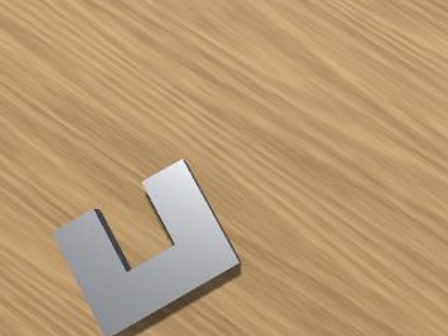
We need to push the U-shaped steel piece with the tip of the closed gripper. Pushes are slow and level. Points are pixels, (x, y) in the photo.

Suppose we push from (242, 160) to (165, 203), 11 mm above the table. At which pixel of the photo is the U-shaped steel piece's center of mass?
(150, 252)

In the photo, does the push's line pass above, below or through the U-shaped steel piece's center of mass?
Above it

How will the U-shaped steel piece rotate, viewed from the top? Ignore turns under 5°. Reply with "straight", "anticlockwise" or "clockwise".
anticlockwise
